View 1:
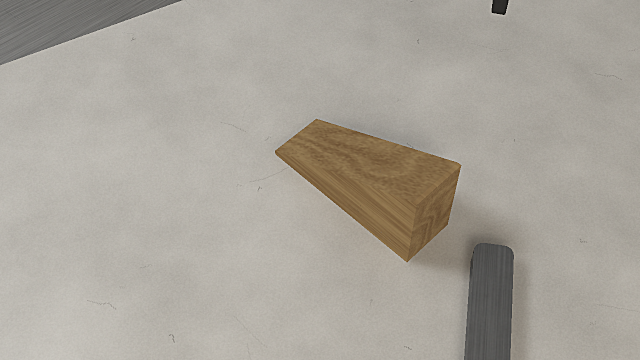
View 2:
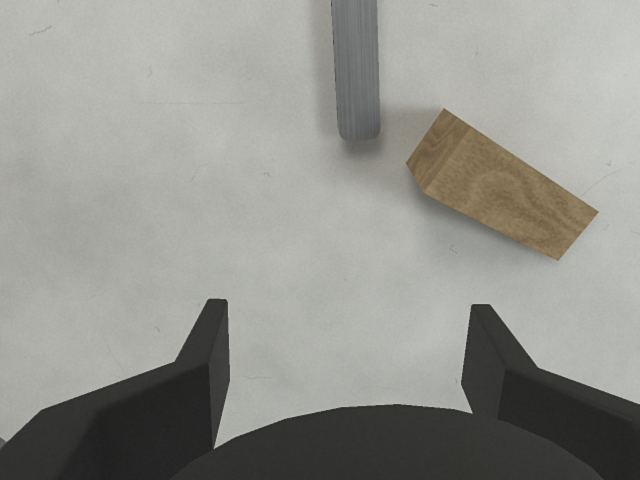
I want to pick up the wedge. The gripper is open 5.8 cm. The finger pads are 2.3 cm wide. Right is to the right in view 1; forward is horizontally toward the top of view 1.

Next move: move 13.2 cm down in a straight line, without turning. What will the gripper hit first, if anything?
The wedge
